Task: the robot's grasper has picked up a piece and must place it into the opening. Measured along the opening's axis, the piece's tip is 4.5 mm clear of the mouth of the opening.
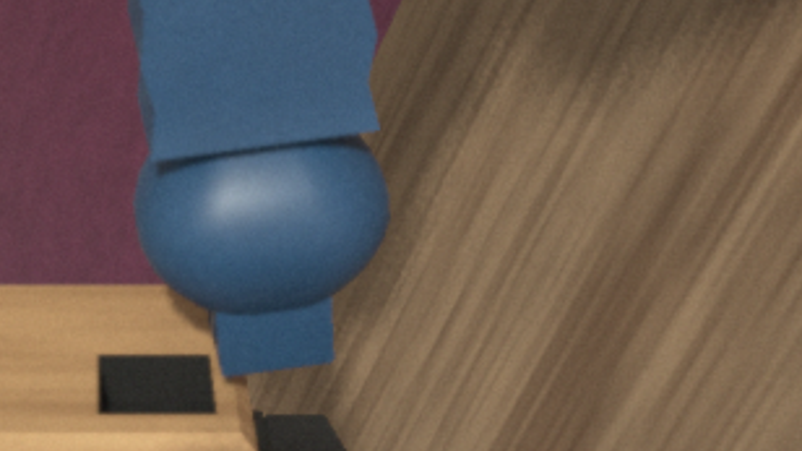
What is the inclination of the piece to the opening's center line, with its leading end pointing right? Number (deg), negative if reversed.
7
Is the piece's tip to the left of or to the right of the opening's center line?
Right
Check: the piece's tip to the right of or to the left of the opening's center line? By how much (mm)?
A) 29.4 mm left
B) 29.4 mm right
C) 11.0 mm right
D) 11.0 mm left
C
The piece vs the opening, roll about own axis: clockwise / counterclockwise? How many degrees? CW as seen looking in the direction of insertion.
3 degrees counterclockwise
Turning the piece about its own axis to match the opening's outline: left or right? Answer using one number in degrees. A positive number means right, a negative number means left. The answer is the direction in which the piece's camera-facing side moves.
-3
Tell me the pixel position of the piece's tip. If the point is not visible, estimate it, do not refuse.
(269, 343)
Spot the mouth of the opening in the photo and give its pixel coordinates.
(155, 383)
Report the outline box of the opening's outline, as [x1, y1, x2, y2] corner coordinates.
[97, 354, 217, 413]
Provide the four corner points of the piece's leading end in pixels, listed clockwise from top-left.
(211, 324), (312, 311), (331, 363), (224, 377)
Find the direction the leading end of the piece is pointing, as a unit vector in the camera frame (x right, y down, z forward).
[0.12, 0.85, 0.52]
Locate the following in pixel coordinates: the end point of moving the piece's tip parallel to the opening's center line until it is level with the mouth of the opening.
(267, 383)
